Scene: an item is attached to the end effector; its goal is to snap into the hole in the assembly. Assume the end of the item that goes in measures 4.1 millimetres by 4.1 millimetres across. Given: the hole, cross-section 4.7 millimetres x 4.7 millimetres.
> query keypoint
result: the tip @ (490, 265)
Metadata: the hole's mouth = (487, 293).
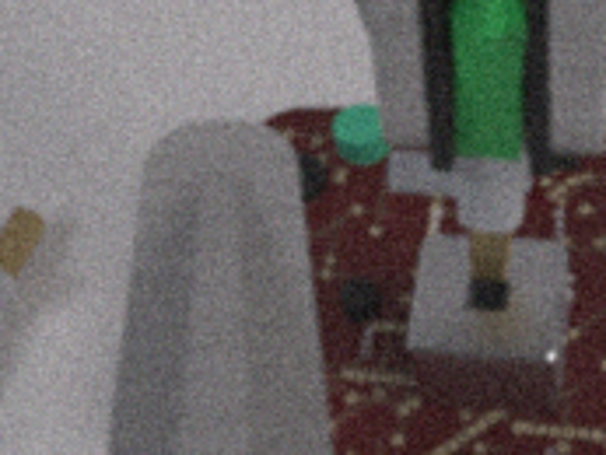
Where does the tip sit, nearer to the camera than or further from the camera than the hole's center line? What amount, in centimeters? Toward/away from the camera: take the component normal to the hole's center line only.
Further, 0.24 cm

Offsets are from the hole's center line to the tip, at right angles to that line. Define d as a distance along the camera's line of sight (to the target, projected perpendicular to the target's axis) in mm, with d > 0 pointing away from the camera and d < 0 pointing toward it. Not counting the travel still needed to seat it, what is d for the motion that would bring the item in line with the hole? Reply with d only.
-2.4

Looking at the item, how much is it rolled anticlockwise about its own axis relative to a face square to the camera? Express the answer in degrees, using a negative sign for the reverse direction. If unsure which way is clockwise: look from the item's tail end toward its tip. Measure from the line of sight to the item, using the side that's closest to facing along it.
-6

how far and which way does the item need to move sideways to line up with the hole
0.6 mm left

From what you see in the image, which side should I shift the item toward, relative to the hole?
The left

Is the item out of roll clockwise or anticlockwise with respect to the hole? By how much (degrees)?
Clockwise, 1°

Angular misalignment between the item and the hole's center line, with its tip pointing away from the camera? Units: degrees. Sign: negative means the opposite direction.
1

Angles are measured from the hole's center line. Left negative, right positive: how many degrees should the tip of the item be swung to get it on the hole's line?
4°

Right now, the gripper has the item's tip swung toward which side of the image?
Left

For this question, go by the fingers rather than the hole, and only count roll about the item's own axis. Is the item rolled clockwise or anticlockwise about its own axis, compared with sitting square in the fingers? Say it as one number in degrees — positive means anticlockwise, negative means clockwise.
-1

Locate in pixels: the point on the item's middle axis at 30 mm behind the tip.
(492, 84)

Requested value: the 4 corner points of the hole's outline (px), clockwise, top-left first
(468, 274), (511, 277), (506, 312), (463, 309)

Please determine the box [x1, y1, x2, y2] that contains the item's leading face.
[469, 248, 511, 282]

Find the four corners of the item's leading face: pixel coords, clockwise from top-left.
(474, 248), (511, 252), (507, 282), (469, 278)

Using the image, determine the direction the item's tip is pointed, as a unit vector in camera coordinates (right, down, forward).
[0.13, 0.61, 0.78]

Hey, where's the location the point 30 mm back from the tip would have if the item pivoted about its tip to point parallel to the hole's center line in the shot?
(472, 83)

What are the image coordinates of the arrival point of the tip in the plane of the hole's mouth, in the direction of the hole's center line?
(491, 275)
